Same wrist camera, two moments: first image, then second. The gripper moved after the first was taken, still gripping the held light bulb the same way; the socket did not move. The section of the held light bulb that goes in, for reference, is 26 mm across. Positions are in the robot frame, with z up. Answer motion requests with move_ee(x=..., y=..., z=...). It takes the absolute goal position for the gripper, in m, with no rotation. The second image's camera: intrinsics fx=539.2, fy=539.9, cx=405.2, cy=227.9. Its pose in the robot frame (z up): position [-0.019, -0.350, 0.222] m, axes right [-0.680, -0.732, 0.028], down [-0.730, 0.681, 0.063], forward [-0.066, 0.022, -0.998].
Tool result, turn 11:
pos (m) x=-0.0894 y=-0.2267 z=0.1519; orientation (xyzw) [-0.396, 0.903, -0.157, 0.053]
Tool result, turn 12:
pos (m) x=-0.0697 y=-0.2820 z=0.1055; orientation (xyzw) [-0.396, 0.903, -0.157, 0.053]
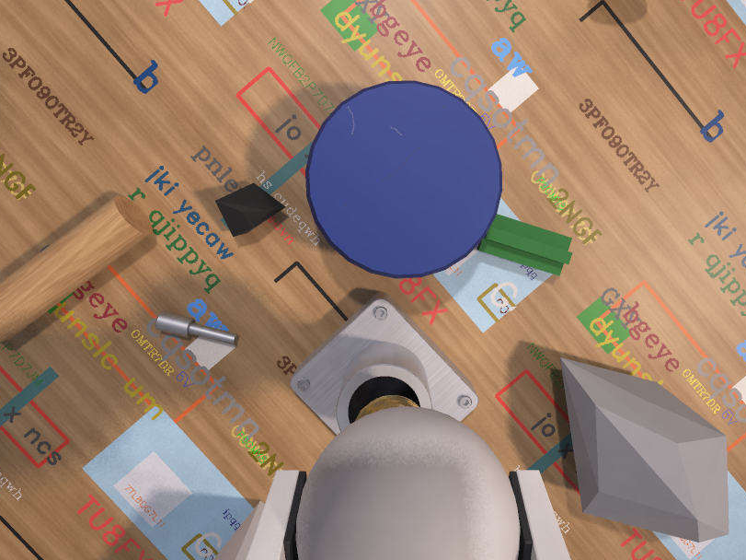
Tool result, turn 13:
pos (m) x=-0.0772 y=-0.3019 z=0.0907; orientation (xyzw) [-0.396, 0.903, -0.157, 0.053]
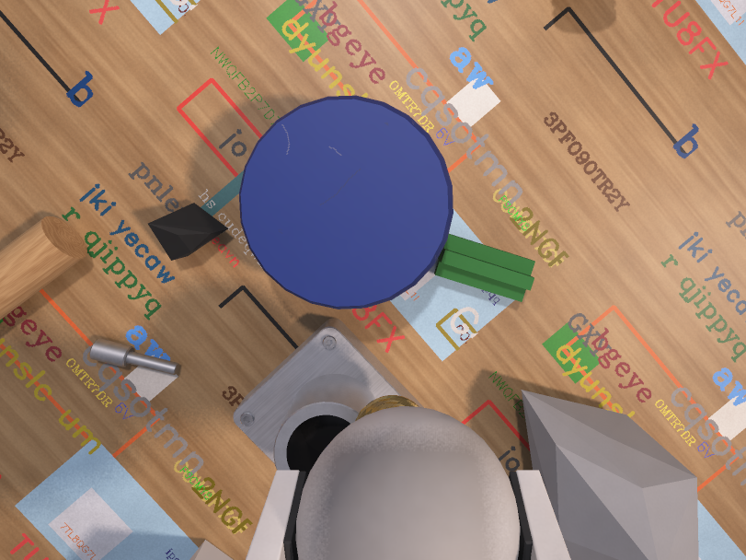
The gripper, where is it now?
x=-0.0772 y=-0.3019 z=0.0907
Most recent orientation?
[-0.396, 0.903, -0.157, 0.053]
